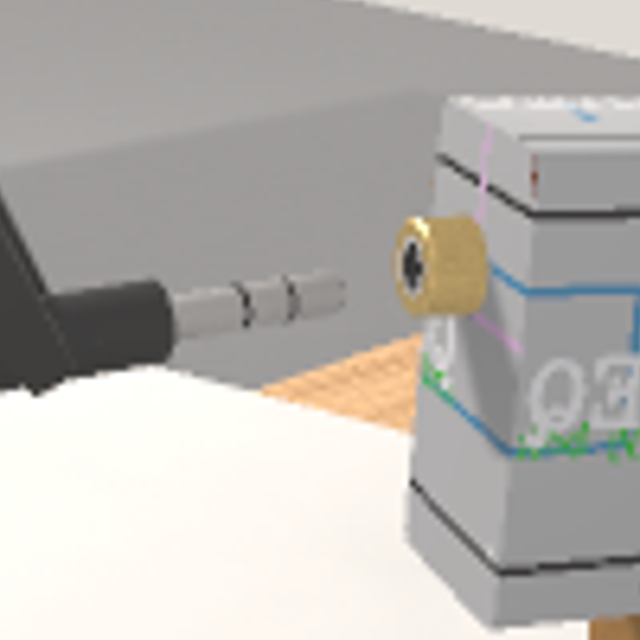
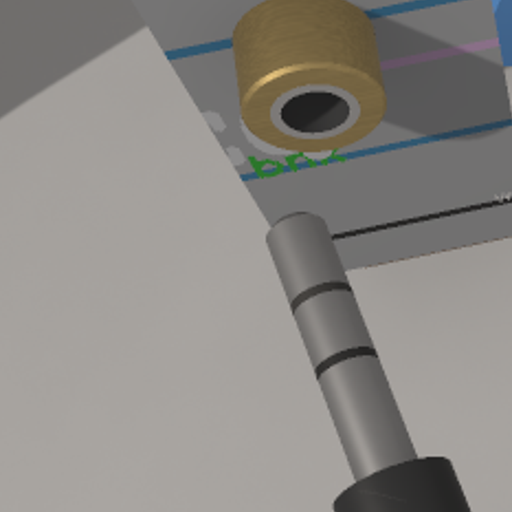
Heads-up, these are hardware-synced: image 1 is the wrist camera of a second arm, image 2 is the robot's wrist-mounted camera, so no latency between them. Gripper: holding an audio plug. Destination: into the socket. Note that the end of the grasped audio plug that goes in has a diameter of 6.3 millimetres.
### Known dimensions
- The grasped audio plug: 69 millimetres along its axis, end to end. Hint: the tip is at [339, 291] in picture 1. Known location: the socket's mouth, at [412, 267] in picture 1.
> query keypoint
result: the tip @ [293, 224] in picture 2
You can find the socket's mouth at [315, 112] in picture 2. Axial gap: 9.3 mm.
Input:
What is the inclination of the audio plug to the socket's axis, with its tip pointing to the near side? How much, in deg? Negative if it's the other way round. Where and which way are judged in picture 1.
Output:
-9.7
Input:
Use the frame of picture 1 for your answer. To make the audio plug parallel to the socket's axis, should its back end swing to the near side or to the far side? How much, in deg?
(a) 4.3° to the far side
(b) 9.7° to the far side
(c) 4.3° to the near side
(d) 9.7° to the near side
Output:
b
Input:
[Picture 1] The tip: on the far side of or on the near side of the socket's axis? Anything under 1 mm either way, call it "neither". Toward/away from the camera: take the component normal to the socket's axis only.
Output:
far side
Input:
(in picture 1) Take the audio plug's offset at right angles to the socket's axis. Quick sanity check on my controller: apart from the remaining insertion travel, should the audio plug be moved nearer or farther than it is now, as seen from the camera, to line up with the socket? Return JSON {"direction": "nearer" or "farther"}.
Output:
{"direction": "nearer"}
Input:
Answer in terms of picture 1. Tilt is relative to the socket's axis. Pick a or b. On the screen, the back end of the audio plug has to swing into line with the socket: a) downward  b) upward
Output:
b
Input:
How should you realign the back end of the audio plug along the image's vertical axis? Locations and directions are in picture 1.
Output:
Tilt it up
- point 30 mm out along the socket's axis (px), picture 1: [216, 273]
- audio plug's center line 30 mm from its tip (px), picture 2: [392, 485]
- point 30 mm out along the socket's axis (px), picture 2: [355, 380]
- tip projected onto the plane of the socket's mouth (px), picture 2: [282, 148]
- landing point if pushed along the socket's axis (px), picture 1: [397, 289]
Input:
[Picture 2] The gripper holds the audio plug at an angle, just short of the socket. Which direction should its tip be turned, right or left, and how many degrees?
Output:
Right, 11.4 degrees
